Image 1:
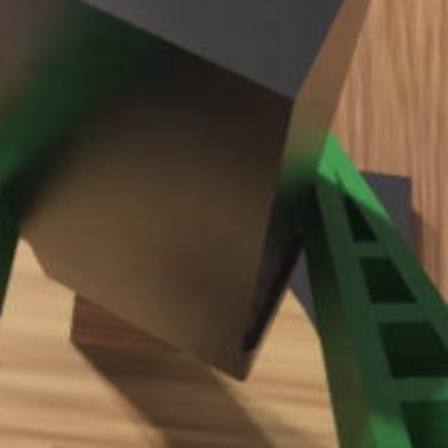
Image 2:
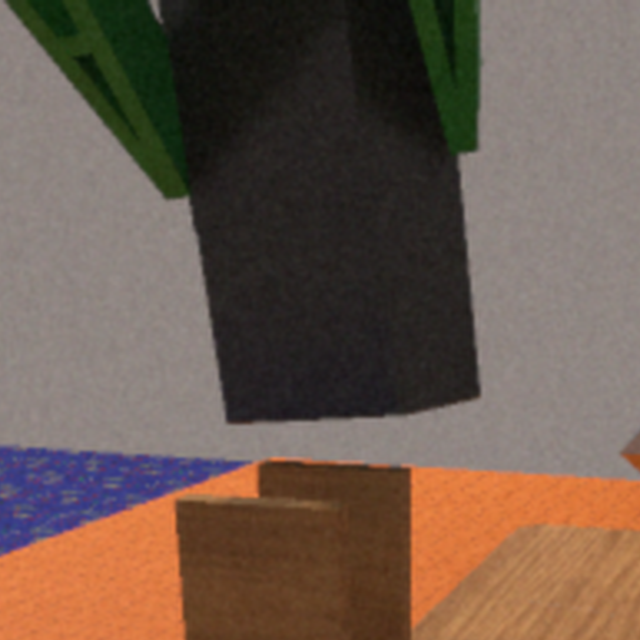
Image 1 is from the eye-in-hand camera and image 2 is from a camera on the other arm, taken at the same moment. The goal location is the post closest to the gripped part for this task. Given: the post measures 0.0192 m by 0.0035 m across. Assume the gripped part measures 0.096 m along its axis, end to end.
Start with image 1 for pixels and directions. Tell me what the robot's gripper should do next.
Tilt the gripped part's tail end 7° right, pivoting on its lower end. Twist it 22° counterclockwise, as seen from its tail end. Shift the gripped part 2.2 mm left. Then slide it straight on.

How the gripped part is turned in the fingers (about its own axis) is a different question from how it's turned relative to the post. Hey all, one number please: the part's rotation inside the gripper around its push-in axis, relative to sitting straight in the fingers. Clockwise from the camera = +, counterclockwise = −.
28°

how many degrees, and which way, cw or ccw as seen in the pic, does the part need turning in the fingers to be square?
28° ccw

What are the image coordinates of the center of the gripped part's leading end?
(166, 277)

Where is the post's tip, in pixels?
(145, 288)

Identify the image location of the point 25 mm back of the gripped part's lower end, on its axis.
(160, 225)

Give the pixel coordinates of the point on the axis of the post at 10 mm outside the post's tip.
(151, 274)

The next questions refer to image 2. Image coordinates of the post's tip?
(333, 465)

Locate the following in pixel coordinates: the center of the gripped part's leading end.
(350, 412)

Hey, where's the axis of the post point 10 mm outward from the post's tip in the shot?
(330, 382)

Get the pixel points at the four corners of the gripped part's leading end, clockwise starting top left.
(223, 425), (303, 408), (485, 397), (405, 416)

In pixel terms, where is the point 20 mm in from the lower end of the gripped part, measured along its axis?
(327, 235)

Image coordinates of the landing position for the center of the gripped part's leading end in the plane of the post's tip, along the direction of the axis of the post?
(351, 466)

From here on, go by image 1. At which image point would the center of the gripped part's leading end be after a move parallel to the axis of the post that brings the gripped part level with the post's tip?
(161, 286)
